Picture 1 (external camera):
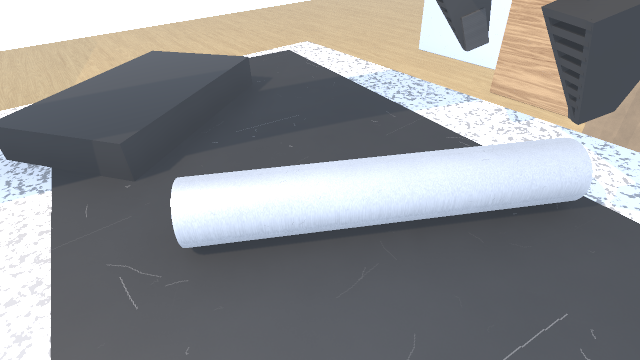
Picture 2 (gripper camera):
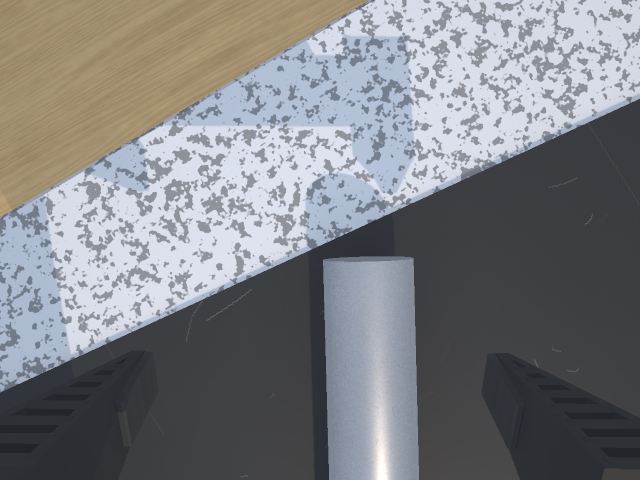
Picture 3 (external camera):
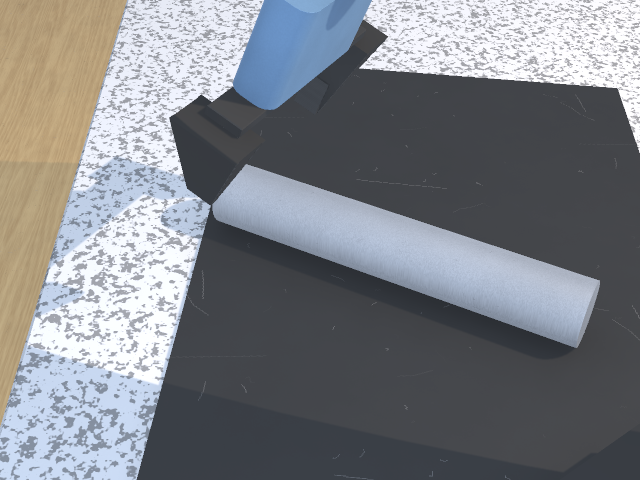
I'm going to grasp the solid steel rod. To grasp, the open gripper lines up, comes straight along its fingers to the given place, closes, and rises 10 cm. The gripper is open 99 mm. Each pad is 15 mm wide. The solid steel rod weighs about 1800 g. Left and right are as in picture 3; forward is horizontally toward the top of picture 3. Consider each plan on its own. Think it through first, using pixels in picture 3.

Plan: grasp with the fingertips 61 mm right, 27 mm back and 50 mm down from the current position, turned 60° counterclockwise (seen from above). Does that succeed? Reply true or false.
Open fingertips: (319, 208) and (418, 309)
Their height above the table: 21 mm
Way in: a finger hits the solid steel rod at (316, 189).
Answer: false

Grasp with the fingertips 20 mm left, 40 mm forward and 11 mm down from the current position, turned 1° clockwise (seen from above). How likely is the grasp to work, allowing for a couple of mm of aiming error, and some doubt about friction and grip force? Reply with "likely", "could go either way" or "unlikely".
Open fingertips: (174, 164) and (272, 90)
Their height above the table: 59 mm
Way in: clear.
Between the pads: nothing. They close 58 mm to the side of it.
Answer: unlikely
